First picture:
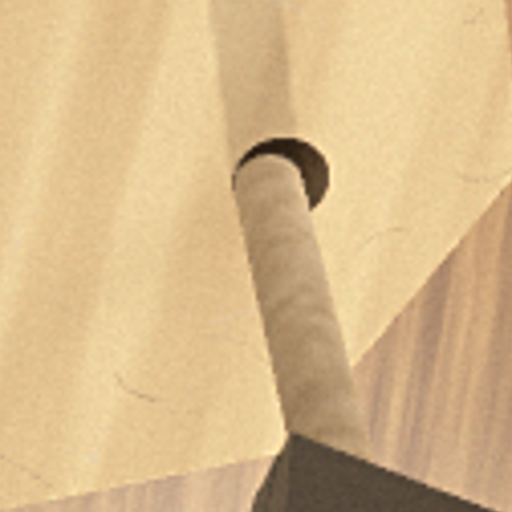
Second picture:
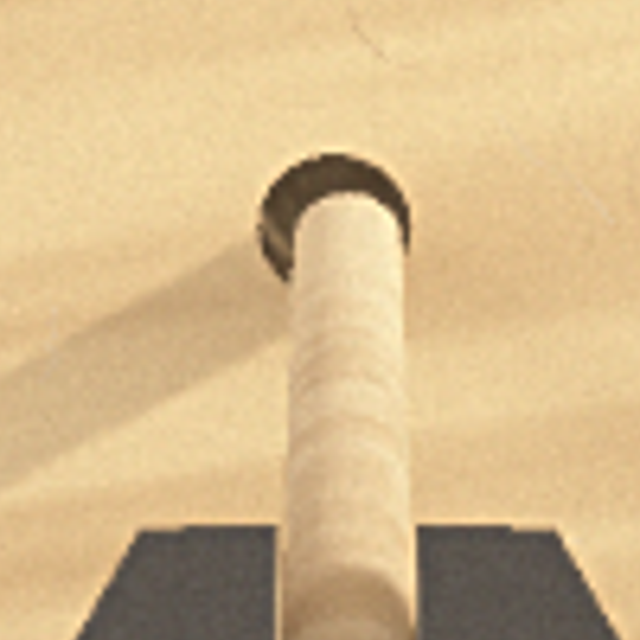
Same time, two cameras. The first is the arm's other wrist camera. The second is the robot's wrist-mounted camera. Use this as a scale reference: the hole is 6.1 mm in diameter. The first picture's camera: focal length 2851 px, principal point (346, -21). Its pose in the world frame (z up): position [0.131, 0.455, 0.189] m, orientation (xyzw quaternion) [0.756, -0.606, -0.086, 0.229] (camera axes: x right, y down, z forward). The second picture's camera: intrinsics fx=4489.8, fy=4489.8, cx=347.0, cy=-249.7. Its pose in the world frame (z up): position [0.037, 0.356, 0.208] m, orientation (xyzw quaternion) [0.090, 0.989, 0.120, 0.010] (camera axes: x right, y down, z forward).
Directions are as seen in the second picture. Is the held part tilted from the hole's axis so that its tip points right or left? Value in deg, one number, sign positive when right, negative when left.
0
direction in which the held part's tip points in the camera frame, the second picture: [0.00, -0.24, 0.97]
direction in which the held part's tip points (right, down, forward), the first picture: [-0.15, -0.45, 0.88]
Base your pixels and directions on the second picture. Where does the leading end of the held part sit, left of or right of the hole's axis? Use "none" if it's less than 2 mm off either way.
none
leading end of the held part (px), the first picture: (267, 185)
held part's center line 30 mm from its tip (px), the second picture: (347, 560)
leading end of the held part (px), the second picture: (347, 244)
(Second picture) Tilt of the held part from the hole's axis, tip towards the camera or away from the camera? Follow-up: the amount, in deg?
0°
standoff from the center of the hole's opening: 0.02 cm
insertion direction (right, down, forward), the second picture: [0.00, -0.24, 0.97]
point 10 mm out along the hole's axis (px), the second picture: (333, 318)
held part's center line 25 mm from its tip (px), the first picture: (325, 427)
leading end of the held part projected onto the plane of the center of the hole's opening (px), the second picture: (347, 243)
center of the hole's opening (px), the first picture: (280, 180)
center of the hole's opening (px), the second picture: (334, 226)
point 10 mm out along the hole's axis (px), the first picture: (302, 269)
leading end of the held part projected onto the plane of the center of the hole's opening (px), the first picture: (267, 183)
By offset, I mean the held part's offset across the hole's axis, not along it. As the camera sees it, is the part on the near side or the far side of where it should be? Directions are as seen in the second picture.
the far side
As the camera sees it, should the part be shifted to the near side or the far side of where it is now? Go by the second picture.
the near side
